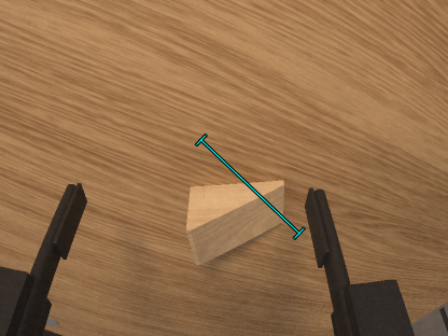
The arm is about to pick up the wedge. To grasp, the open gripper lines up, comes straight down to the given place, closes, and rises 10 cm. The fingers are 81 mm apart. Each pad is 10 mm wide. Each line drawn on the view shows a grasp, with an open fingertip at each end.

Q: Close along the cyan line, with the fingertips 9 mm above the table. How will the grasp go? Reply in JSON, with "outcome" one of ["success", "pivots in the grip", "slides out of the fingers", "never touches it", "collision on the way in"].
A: {"outcome": "slides out of the fingers"}
